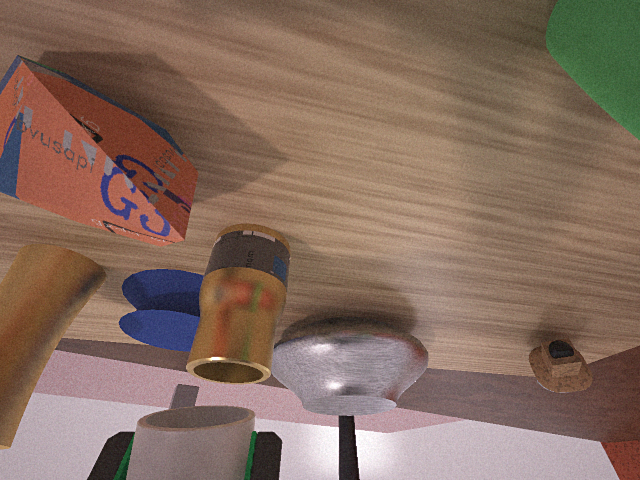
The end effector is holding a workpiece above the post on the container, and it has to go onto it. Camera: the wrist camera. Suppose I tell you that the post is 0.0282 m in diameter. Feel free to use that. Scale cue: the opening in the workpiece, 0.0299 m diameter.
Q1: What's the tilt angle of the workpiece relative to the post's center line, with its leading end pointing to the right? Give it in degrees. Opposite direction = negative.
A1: -6
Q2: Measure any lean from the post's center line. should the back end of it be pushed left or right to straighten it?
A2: left
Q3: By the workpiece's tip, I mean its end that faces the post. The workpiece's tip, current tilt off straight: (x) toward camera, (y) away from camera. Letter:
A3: x
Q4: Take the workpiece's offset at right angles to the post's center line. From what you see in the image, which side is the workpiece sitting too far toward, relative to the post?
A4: The left
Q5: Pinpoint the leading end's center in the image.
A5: (200, 415)
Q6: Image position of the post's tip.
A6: (229, 373)
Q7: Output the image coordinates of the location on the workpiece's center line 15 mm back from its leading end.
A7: (192, 474)
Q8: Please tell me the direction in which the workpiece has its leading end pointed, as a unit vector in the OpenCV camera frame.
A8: [0.01, -0.94, 0.34]
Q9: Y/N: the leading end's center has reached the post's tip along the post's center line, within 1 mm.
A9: No
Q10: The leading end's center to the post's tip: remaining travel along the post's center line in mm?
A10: 12.5 mm
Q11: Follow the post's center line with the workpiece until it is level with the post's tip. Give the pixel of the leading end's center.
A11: (210, 373)
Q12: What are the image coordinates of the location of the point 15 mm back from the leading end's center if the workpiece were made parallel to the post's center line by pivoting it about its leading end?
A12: (185, 477)
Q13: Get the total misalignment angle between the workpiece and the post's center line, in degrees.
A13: 21 deg
